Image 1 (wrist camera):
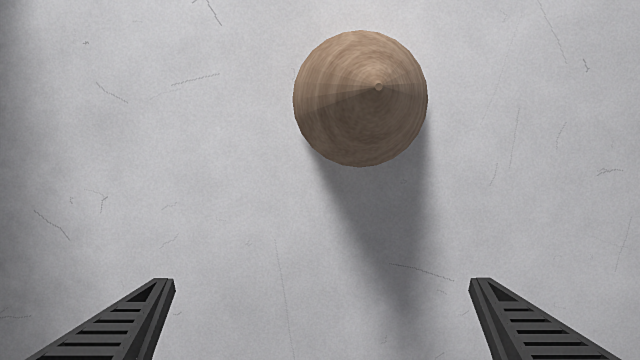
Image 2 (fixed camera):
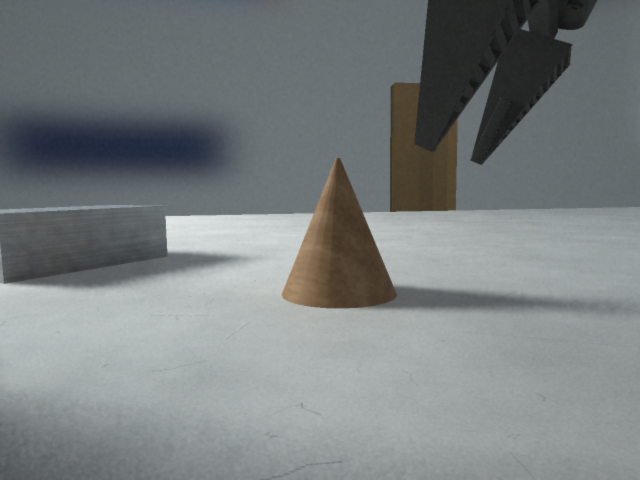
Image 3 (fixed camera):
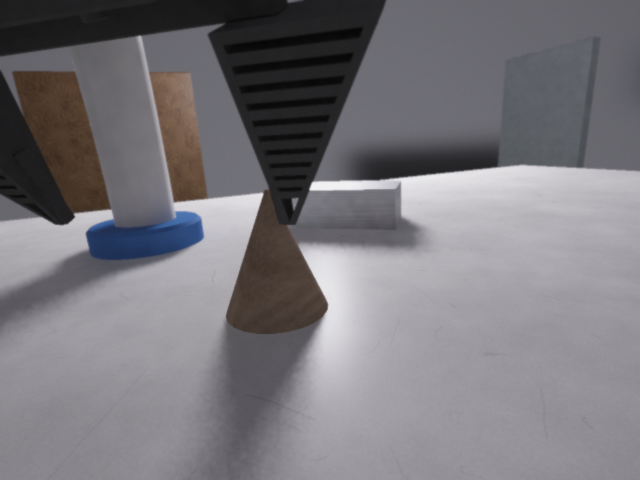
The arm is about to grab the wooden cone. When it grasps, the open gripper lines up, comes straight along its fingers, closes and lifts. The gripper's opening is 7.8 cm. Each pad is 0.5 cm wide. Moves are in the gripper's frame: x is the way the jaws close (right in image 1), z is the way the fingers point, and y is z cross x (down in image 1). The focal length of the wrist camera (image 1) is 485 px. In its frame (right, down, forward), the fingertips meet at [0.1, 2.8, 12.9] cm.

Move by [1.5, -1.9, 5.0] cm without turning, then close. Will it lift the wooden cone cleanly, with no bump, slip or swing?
No

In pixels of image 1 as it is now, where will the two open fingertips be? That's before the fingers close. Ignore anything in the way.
[251, 135] and [484, 135]

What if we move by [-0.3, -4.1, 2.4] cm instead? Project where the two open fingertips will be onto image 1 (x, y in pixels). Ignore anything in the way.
[162, 104] and [458, 104]

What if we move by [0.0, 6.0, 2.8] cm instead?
[219, 350] and [425, 350]

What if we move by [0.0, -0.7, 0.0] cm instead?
[170, 263] and [473, 262]

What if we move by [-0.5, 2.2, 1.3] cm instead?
[181, 308] and [431, 307]

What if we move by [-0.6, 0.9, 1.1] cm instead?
[168, 279] and [433, 279]

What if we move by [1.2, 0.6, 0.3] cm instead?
[225, 292] and [507, 292]
